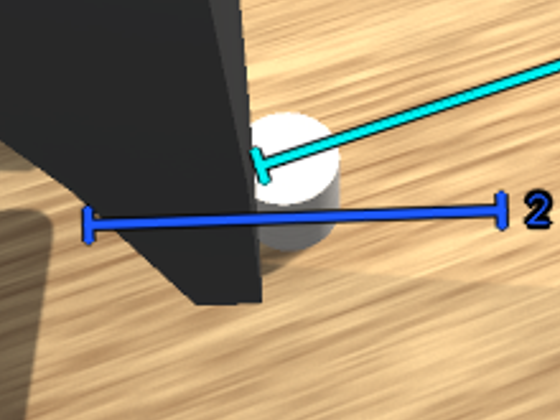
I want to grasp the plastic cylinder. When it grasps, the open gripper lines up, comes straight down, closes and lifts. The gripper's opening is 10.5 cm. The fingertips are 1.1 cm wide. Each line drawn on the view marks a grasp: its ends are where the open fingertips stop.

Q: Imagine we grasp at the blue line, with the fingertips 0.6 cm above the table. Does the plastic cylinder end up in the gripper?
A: Yes.
